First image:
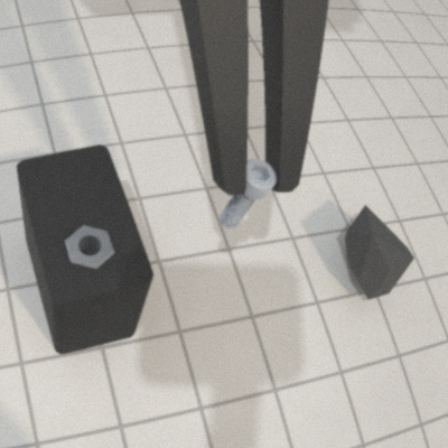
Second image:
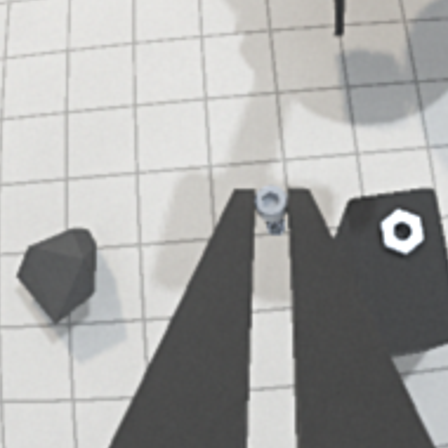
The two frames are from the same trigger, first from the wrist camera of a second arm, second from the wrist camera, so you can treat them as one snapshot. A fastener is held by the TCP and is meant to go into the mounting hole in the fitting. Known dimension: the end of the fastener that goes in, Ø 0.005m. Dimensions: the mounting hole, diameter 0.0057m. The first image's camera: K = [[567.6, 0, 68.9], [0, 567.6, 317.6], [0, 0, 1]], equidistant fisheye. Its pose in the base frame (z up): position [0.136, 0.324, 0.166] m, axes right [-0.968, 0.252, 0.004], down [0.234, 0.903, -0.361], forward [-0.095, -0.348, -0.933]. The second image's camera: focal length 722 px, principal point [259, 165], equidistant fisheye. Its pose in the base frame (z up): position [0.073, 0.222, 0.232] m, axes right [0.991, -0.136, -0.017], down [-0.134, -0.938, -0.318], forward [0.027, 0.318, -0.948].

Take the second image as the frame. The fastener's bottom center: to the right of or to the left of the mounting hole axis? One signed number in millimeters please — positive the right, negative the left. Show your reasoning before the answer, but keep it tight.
Bottom at [276, 227], mounting hole at [402, 231]
Gap along the axis ≈ 6.2 mm
Pushed straight in, it lands at [276, 232]
Its miss has a component of 126.4 px to the left
Scale that way ≈ 3.7 px/mm
Offset = 126.4 / 3.7 = 34.2 mm
Answer: -34.2
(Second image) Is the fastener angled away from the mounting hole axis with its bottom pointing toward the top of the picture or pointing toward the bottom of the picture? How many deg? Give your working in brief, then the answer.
Bottom at [276, 227]
20 mm back along its center line: [271, 202]
If it were straight, that would be at [277, 207]
The difference has a component of 4.4 px toward the top of the picture
At about 4.13 px/mm, that's 4.4 / 4.13 = 1.1 mm
Its top leans asin(1.1 / 20) = 3° that way, so its bottom points toward the bottom of the picture
Answer: 3° down
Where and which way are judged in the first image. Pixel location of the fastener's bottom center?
[228, 220]
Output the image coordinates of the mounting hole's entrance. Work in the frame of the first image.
[89, 245]
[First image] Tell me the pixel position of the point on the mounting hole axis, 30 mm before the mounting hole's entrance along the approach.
[95, 173]
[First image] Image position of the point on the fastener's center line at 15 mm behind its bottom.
[249, 189]
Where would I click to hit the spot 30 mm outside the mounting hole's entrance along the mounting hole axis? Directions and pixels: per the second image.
[424, 201]
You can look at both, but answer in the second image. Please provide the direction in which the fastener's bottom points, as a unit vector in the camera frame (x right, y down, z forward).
[0.08, 0.37, 0.93]
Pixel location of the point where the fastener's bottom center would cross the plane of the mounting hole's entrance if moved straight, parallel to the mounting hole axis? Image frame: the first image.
[222, 233]
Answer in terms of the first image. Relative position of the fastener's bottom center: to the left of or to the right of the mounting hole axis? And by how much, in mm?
30.9 mm right
